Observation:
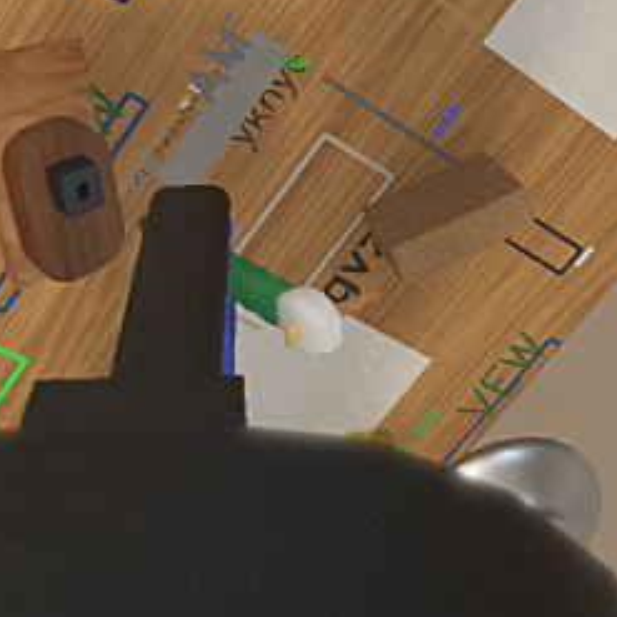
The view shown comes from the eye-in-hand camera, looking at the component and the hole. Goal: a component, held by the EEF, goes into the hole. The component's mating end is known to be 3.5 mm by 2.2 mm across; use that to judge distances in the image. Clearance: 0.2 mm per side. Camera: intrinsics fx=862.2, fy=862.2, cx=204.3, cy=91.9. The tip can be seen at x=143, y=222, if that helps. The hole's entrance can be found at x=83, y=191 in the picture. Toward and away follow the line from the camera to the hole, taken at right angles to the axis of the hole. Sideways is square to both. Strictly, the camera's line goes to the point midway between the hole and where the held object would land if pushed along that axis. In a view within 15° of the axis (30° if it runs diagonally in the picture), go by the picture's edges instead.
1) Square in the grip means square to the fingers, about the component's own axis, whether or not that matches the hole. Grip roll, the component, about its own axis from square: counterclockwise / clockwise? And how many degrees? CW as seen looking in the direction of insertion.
Can't tell exactly from this view: probably between 18 degrees clockwise and 28 degrees counterclockwise. A closer look or another angle would help.
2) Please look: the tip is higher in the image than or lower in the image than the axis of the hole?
Higher
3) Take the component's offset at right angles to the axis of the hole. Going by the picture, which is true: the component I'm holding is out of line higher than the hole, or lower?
higher
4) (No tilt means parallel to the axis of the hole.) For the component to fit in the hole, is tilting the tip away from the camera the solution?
No
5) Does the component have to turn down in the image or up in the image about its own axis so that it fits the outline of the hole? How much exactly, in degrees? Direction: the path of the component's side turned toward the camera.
Hard to tell from this view: probably between 9 degrees up and 37 degrees down. I'd look again from closer, or from another side.
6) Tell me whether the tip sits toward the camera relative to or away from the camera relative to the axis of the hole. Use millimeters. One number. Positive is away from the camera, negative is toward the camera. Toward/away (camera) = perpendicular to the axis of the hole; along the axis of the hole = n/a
+0.4
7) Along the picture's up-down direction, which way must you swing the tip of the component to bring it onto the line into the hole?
Upward
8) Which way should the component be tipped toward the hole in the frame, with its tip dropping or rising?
rising
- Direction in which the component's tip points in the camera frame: [-0.56, -0.18, 0.81]
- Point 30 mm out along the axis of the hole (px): x=152, y=240
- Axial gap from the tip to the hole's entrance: 23.9 mm
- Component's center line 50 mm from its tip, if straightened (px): x=302, y=333
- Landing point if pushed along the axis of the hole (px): x=89, y=185
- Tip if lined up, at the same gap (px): x=136, y=229
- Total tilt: 4 degrees
